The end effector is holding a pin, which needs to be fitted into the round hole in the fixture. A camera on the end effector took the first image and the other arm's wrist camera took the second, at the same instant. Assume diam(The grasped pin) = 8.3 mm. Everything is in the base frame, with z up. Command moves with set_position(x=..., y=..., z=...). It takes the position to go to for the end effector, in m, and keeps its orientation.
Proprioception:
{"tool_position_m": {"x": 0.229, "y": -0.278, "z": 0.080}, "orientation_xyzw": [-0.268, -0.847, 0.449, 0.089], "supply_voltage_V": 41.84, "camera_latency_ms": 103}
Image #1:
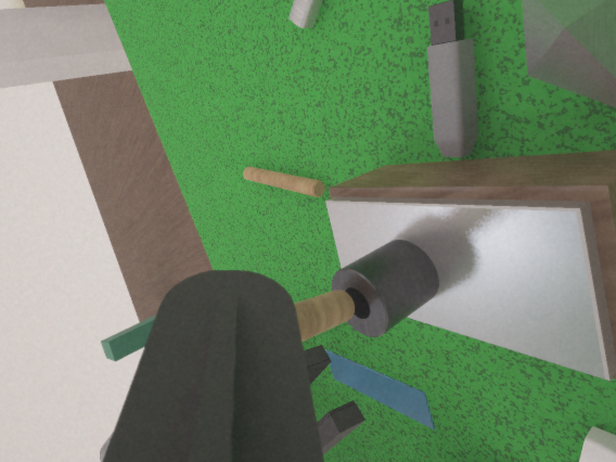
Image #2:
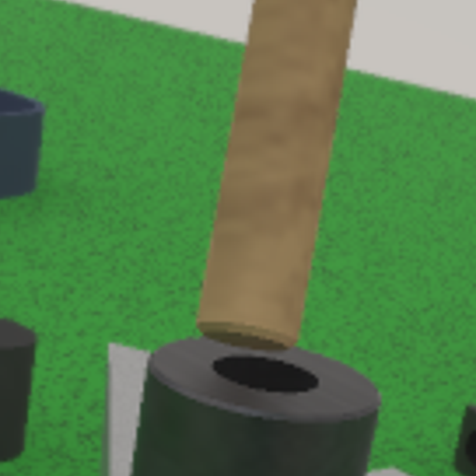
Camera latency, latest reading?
103 ms

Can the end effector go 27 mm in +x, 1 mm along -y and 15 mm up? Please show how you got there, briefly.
Now at {"x": 0.229, "y": -0.278, "z": 0.080}
Move by {"x": 0.027, "y": -0.001, "z": 0.015}
x: 0.229 + 0.027 = 0.256
y: -0.278 - 0.001 = -0.279
z: 0.080 + 0.015 = 0.095
Answer: set_position(x=0.256, y=-0.279, z=0.095)
